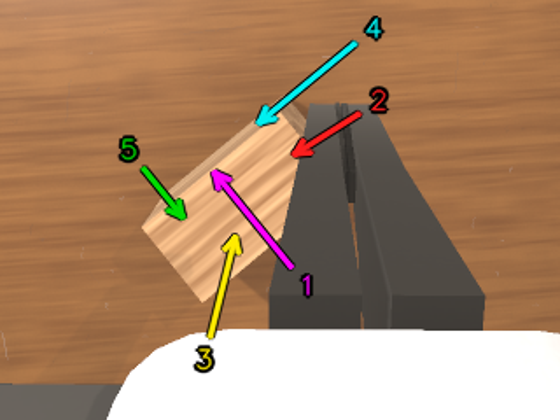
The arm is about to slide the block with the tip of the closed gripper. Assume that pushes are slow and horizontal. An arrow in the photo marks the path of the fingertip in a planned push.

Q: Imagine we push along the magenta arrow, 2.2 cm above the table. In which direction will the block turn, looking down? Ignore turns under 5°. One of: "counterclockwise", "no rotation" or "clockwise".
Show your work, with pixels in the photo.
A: The push goes from [290, 266] to [215, 173].
In the photo, it goes mostly up.
The center of mass is at [246, 190]. Projected to the push's height, it's at [245, 194].
The push's line passes left of the center of mass.
Pushing up, left of the center of mass, turns it clockwise.
Answer: clockwise
